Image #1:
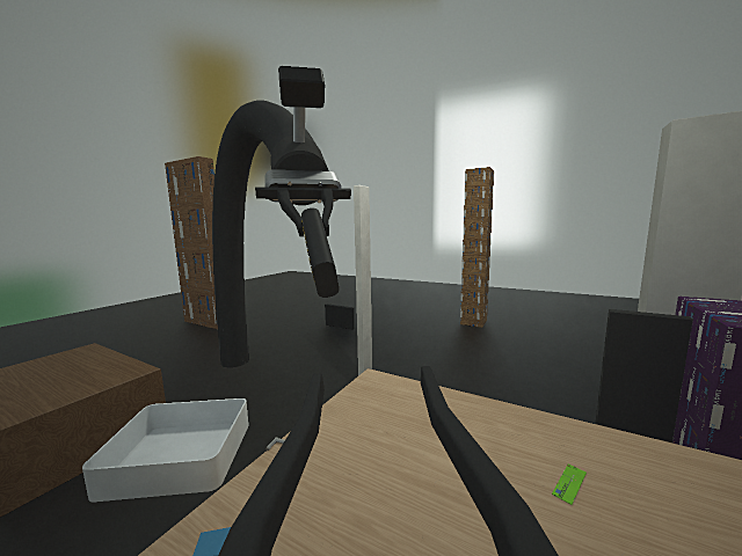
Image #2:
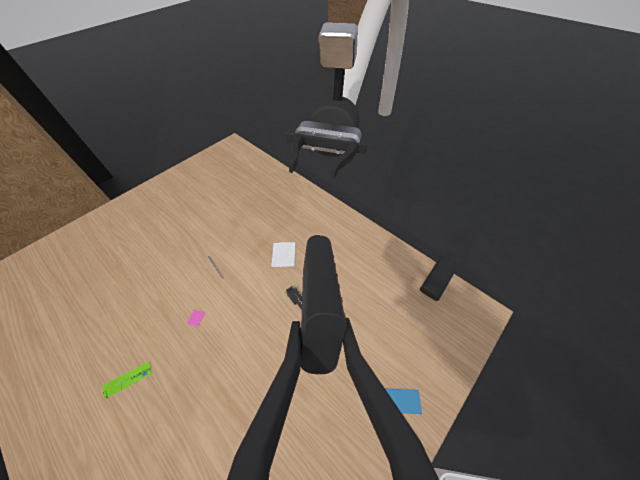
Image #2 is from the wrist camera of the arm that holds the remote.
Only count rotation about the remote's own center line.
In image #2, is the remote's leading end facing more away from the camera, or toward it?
away
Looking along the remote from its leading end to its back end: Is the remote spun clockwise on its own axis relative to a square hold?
no
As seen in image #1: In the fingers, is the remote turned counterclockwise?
yes
